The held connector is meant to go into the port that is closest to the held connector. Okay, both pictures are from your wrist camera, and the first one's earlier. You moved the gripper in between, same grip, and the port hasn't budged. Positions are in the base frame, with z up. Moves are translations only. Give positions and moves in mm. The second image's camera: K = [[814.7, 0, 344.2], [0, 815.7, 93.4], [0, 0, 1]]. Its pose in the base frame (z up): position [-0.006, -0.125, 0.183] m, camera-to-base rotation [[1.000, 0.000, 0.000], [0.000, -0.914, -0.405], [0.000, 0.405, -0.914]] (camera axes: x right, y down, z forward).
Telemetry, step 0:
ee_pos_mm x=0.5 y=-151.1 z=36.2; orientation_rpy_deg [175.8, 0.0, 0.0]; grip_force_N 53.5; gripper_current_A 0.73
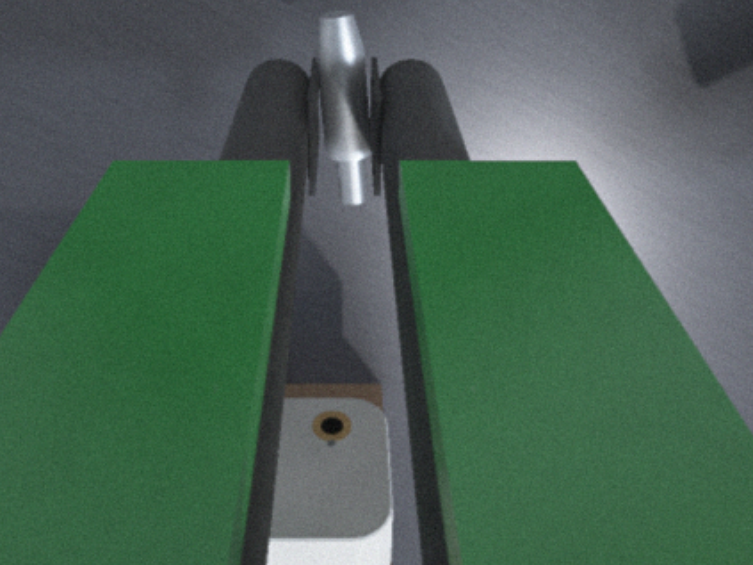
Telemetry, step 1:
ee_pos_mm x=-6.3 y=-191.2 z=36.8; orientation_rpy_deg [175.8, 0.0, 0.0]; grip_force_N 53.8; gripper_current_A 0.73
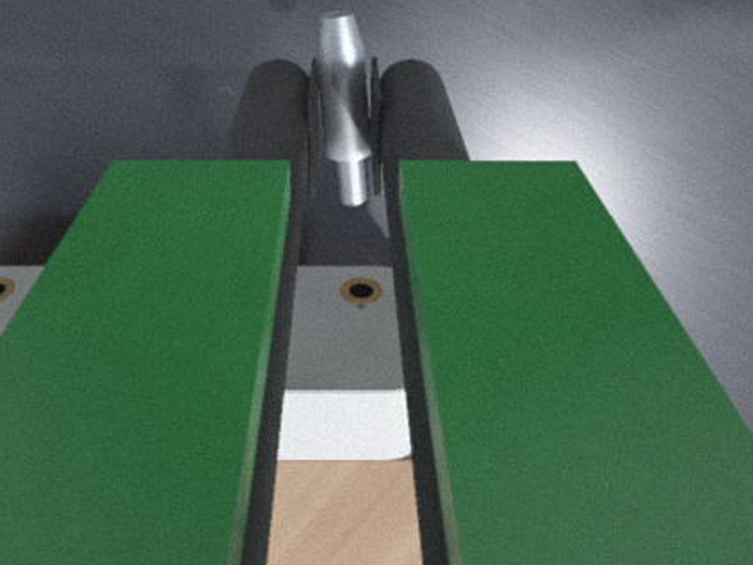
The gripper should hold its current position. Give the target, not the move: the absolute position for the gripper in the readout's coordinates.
x=-6.3 y=-191.2 z=36.8
